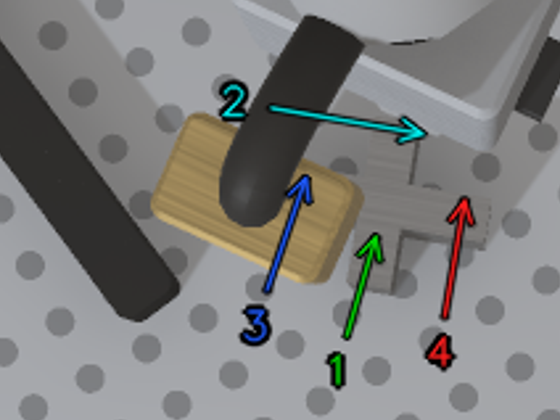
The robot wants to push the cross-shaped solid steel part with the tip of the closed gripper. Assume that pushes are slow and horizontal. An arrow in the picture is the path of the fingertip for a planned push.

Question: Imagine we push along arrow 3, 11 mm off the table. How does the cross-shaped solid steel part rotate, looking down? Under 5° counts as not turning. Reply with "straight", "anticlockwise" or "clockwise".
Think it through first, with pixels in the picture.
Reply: The push goes from (266, 290) to (305, 178).
In the picture, it goes mostly up.
The center of mass is at (384, 208).
The push's line passes left of the center of mass.
Pushing up, left of the center of mass, turns it clockwise.
Answer: clockwise
